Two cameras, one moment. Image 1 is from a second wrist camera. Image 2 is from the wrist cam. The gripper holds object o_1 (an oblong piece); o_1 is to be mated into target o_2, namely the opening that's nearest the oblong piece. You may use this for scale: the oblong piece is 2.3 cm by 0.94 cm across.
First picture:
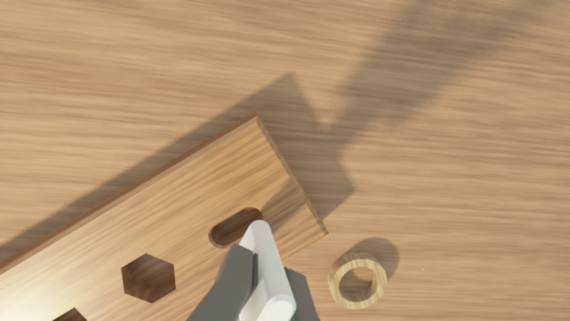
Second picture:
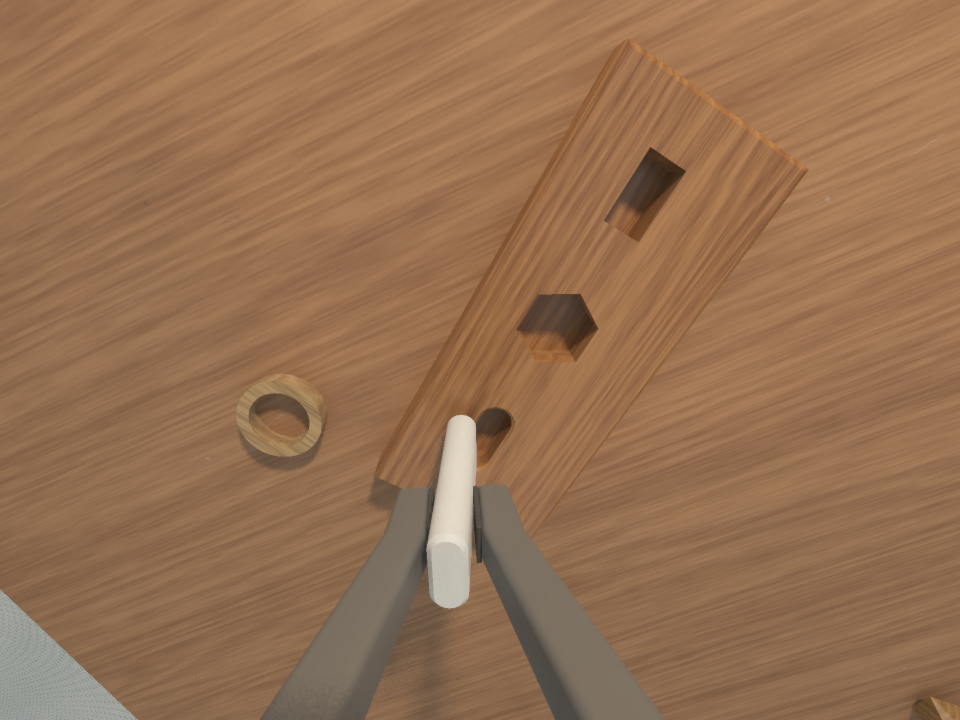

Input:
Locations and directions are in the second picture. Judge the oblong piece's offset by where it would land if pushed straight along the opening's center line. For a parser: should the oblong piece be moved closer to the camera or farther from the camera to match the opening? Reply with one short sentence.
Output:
It should be moved farther from the camera.
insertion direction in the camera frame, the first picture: [-0.13, -0.29, 0.95]

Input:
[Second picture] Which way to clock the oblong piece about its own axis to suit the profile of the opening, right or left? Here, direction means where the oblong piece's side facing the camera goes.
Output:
right

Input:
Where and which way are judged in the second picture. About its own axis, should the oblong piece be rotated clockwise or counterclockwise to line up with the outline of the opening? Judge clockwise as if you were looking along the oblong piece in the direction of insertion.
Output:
clockwise
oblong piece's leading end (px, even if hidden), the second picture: [462, 443]

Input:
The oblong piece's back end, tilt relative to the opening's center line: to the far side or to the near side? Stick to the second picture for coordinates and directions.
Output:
far side

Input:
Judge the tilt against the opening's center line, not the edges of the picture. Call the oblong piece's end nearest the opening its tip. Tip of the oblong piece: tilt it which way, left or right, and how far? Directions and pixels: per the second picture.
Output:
3° to the left
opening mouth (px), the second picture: [485, 440]
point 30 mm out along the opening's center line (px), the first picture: [237, 265]
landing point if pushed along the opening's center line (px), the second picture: [462, 436]
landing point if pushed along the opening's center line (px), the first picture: [250, 237]
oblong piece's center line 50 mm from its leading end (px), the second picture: [449, 561]
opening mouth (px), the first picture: [236, 227]
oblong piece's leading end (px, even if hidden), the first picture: [251, 242]
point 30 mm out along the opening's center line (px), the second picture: [488, 494]
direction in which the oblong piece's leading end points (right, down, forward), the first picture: [-0.19, -0.27, 0.95]
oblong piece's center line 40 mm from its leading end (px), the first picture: [263, 299]
